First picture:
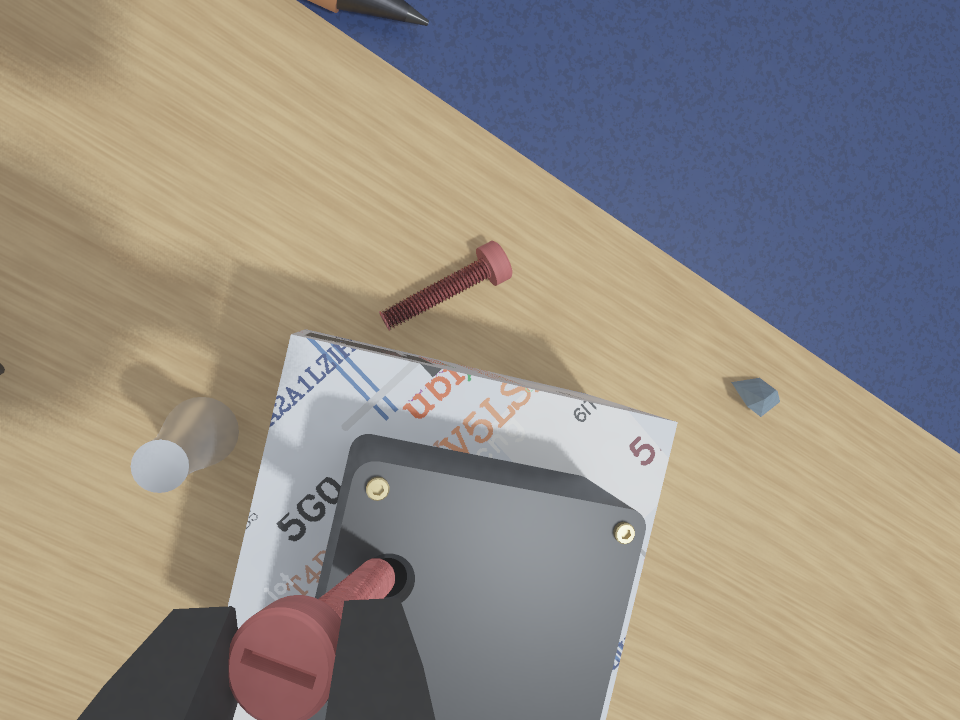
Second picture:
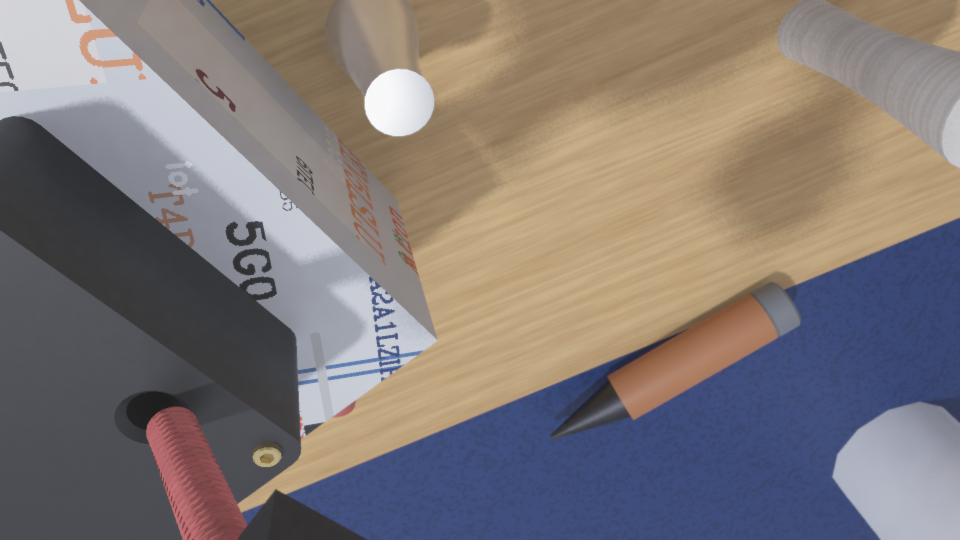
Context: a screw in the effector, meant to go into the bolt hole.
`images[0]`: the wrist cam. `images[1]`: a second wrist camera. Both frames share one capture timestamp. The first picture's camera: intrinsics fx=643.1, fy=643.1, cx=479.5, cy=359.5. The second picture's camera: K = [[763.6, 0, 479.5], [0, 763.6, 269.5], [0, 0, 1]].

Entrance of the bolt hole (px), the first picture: (387, 580)
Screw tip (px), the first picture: (377, 577)
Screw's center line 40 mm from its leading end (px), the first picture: (302, 646)
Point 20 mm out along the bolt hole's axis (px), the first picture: (395, 624)
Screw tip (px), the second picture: (171, 427)
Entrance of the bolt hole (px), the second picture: (153, 418)
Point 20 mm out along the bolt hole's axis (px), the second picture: (135, 515)
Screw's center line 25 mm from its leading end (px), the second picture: (210, 520)
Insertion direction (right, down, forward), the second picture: [-0.22, -0.53, 0.82]
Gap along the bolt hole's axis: 3 mm
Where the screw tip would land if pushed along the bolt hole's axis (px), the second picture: (173, 413)
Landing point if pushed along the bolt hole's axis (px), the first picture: (376, 571)
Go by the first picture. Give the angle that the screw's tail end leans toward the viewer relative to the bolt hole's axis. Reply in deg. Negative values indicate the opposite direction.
12
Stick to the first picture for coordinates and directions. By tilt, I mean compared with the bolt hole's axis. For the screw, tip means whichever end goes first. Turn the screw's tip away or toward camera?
toward
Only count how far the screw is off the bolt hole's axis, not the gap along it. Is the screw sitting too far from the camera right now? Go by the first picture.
No
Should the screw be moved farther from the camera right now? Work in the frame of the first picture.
Yes
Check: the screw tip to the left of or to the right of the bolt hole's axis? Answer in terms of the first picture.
Left
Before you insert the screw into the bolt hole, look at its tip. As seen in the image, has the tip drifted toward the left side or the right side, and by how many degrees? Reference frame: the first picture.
The right side, 17 degrees
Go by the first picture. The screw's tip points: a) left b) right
b
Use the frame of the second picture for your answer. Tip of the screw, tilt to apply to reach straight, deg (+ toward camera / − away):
14°
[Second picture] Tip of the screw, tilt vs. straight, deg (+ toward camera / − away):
-14°
